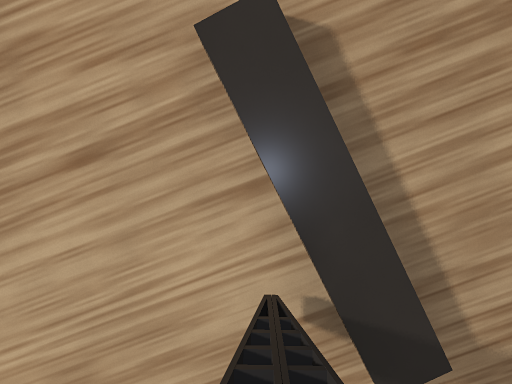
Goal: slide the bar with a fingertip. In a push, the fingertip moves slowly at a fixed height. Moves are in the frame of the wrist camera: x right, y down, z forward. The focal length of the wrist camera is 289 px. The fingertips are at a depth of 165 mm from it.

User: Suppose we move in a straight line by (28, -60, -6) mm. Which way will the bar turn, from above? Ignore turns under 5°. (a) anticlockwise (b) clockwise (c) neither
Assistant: c

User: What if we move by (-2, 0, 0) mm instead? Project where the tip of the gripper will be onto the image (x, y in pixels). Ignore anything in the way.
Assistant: (266, 308)
